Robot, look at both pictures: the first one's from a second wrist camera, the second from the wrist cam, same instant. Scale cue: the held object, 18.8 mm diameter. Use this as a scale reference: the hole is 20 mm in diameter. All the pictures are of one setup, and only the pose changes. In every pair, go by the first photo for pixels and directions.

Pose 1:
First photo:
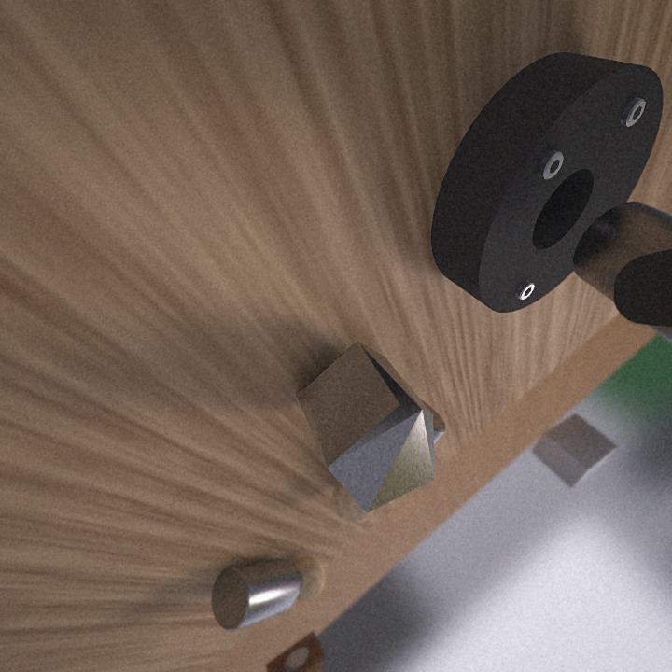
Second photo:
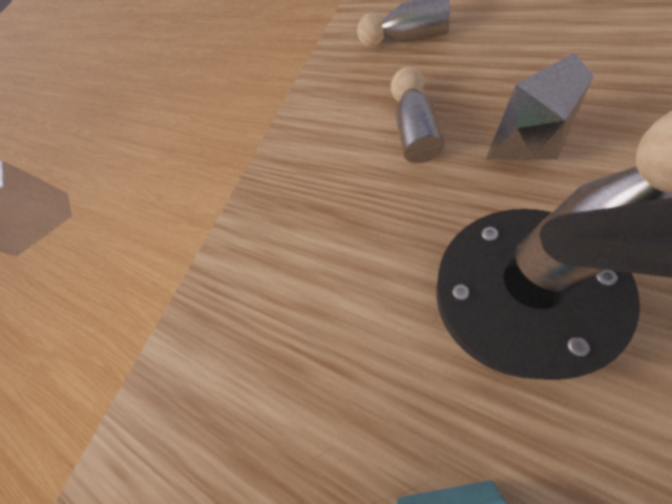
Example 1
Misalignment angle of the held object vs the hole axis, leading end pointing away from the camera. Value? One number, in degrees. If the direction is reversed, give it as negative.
19.3
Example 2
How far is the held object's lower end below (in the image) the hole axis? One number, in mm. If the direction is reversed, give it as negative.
2
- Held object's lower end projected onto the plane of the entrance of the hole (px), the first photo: (559, 218)
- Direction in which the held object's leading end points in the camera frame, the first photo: [-0.24, -0.59, 0.77]

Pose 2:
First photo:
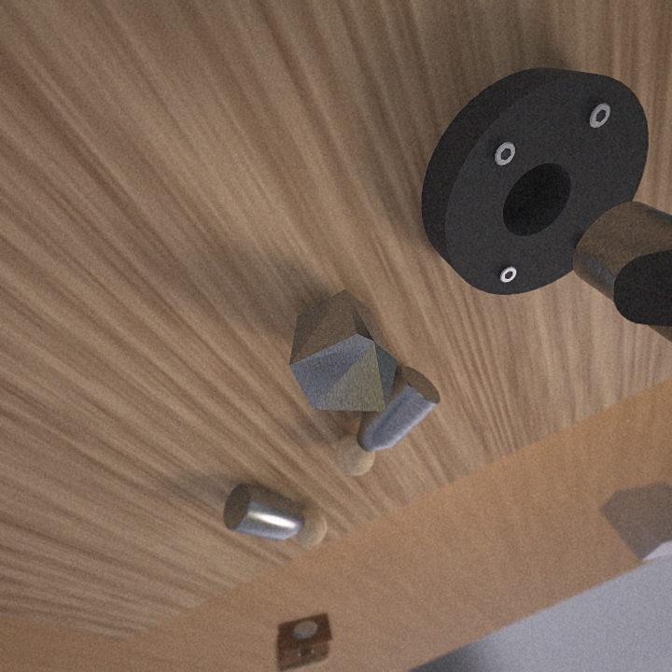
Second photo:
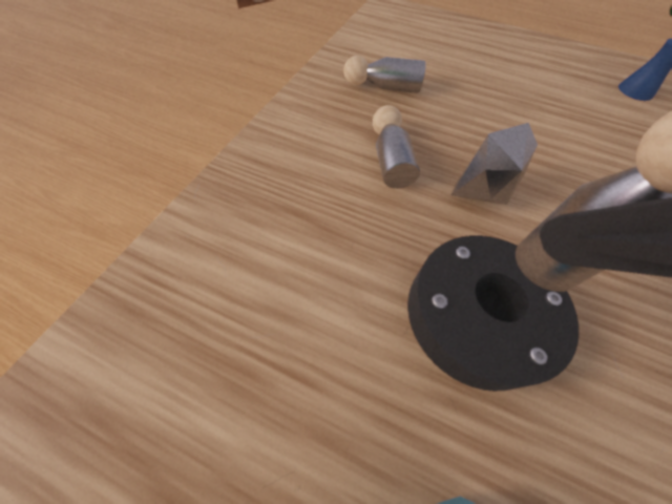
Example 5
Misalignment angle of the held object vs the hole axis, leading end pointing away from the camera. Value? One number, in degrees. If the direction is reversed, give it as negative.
0.0
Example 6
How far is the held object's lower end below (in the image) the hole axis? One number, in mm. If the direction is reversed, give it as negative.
0
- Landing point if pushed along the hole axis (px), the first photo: (536, 201)
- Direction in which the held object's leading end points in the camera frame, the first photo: [-0.24, -0.59, 0.77]

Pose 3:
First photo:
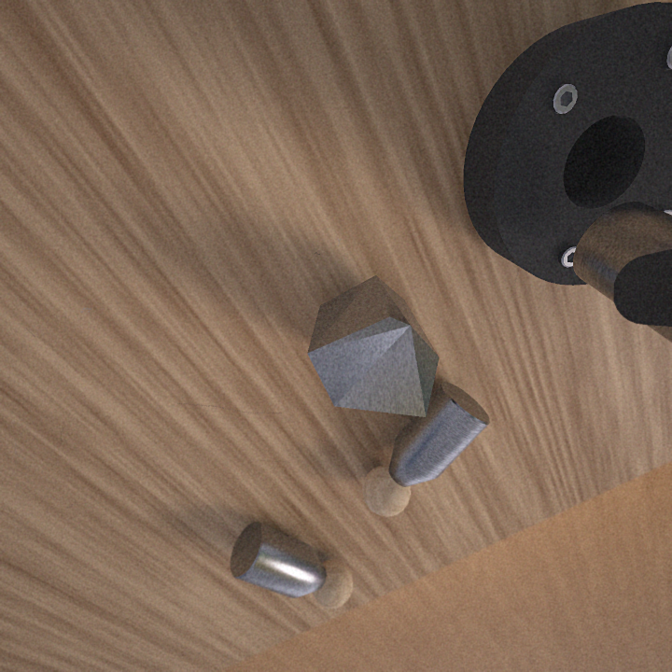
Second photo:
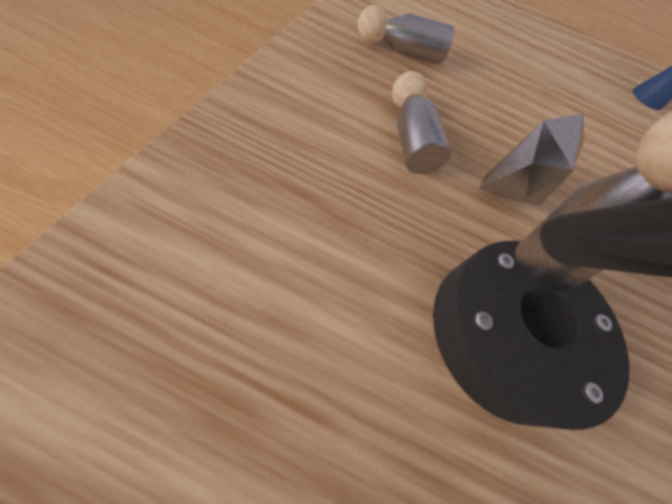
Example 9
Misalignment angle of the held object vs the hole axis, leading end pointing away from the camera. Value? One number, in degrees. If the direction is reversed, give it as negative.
-6.2
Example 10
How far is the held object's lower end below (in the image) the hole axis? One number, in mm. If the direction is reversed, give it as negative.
15
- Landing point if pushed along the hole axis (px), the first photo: (575, 229)
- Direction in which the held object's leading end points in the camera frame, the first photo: [-0.24, -0.59, 0.77]

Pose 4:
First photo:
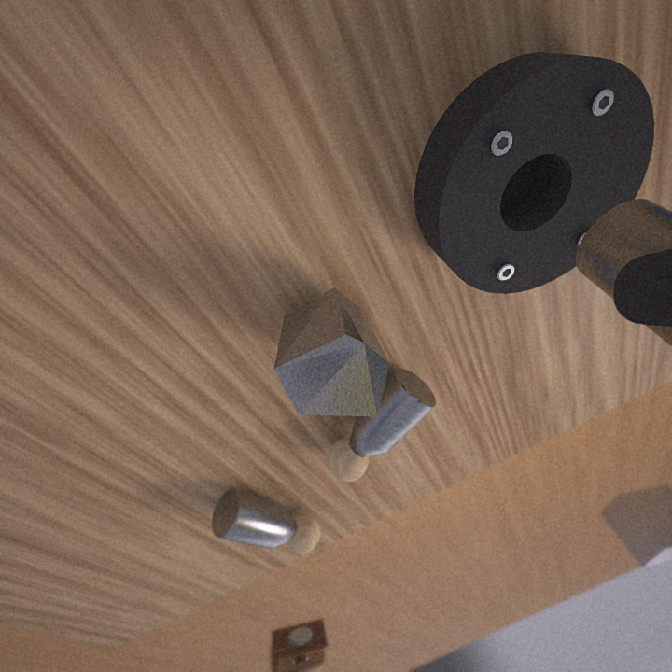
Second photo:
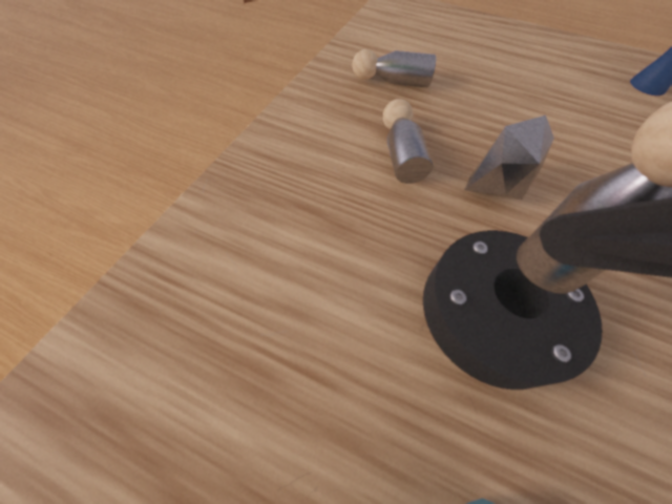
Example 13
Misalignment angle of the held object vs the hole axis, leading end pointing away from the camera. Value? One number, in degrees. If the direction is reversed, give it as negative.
0.6
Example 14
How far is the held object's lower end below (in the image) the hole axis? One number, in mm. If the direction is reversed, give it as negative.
0
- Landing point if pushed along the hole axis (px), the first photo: (549, 203)
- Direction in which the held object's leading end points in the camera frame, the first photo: [-0.21, -0.64, 0.74]

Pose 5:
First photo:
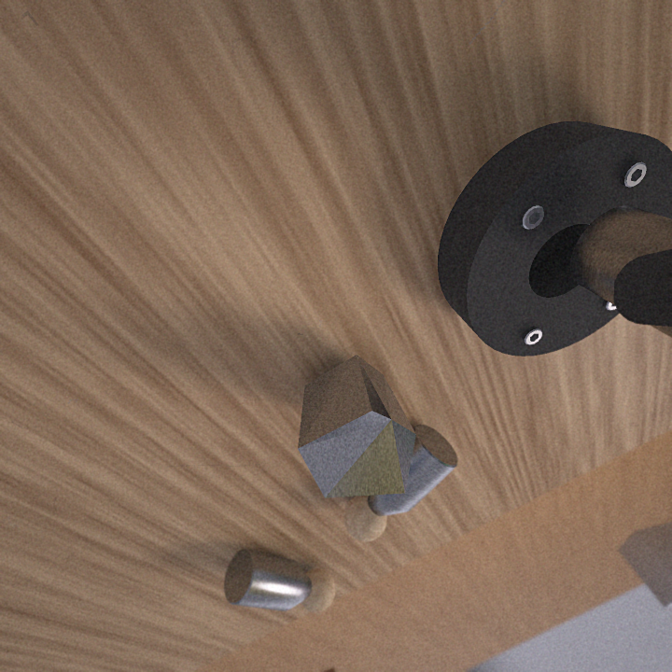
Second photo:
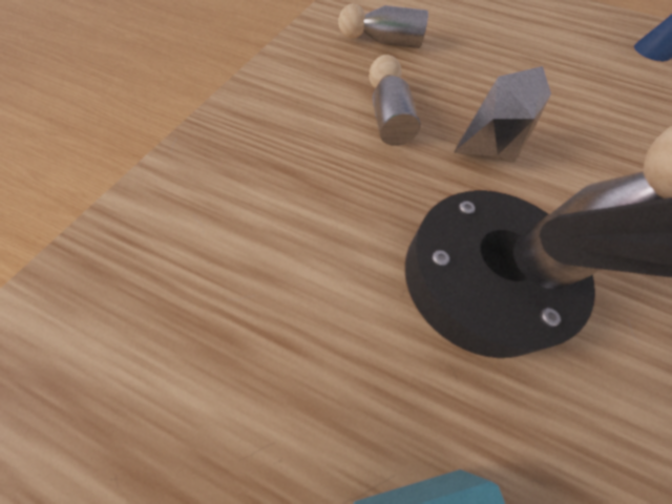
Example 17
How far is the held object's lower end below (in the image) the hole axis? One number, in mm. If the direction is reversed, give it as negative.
-7
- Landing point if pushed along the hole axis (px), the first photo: (578, 233)
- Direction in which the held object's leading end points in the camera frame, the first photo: [-0.27, -0.52, 0.81]

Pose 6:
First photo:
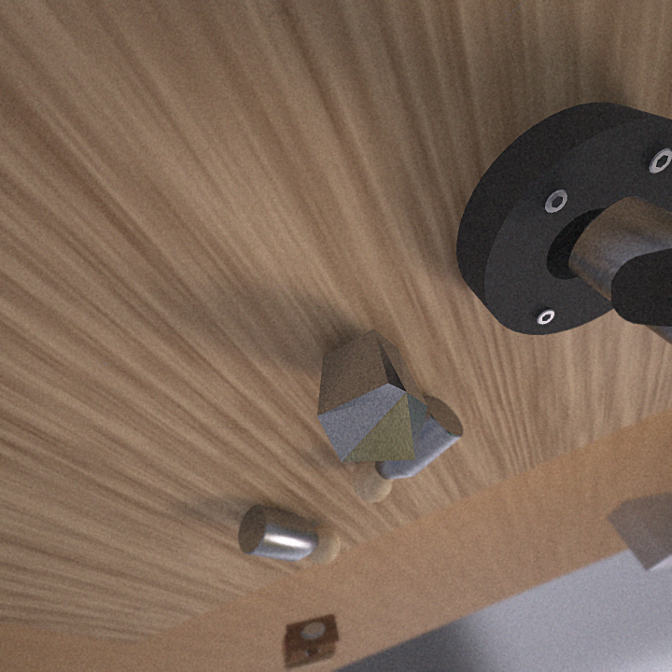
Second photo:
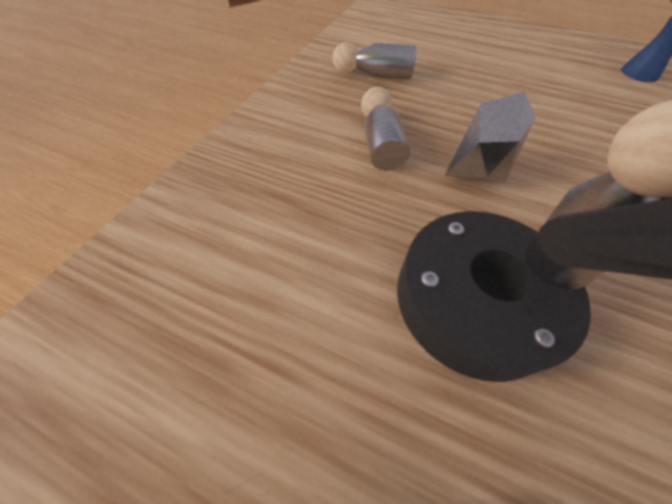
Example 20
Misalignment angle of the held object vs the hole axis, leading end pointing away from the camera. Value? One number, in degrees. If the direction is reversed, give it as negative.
-11.7
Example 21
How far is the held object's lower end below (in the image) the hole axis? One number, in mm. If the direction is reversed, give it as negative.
-4
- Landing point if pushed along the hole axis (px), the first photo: (569, 214)
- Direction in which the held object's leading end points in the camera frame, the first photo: [-0.41, -0.65, 0.64]
